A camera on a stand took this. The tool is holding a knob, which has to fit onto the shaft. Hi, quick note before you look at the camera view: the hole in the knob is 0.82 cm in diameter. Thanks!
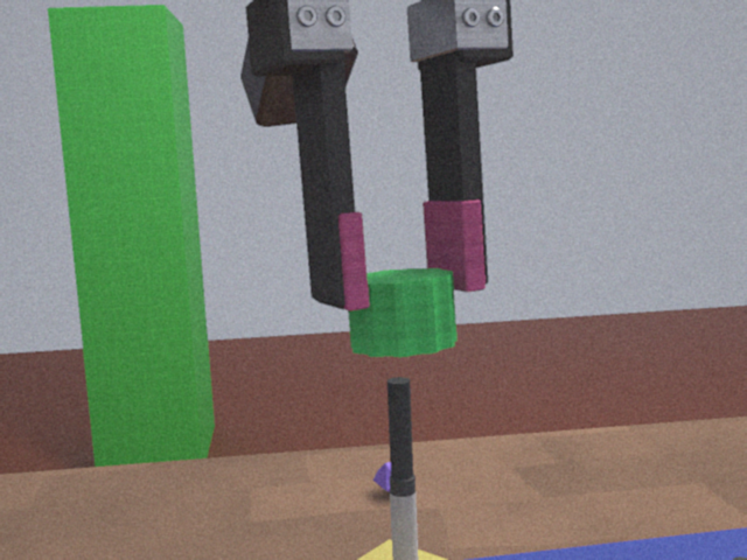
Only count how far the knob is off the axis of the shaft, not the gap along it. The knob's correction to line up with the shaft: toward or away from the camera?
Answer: Away
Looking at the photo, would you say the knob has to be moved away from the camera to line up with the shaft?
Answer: Yes
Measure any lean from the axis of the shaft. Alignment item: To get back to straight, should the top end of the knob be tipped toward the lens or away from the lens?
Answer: The top end should be tipped 2° toward the lens.
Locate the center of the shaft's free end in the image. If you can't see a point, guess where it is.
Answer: x=398, y=380
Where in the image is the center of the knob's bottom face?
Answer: x=403, y=344
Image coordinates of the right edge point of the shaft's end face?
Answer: x=410, y=380
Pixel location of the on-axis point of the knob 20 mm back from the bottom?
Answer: x=399, y=278
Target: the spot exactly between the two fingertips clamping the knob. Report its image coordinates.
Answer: x=400, y=295
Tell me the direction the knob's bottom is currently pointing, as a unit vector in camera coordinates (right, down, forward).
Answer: [0.07, 0.99, 0.13]
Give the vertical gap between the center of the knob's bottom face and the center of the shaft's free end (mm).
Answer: 20.0 mm
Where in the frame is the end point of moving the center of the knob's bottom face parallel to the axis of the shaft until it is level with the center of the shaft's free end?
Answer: x=406, y=409
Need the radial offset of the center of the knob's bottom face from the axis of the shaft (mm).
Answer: 30.5 mm
